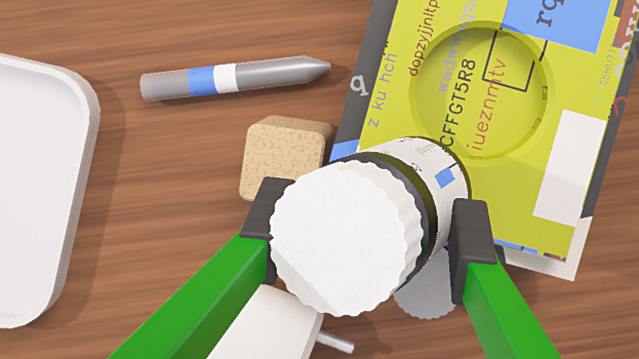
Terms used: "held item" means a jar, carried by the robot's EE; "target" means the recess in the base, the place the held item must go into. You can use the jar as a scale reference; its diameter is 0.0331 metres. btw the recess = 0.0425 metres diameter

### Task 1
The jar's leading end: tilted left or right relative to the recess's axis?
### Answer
right
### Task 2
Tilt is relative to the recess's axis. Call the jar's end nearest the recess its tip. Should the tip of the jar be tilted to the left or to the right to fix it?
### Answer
The tip should be tilted to the left.
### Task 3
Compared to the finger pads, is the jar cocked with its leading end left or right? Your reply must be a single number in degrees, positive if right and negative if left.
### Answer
18
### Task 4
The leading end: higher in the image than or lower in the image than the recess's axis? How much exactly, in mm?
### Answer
28 mm lower
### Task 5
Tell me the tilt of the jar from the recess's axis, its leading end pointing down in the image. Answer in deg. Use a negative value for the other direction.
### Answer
1
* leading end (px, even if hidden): (418, 190)
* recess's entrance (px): (482, 94)
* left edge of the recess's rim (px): (415, 94)
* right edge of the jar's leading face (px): (466, 193)
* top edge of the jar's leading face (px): (418, 141)
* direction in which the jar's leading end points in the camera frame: [0.29, -0.03, 0.96]
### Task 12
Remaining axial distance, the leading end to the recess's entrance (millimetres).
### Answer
Can't tell exactly from nearly end-on: about 11 to 34 mm. A side view would help.
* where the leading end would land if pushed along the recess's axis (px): (416, 181)
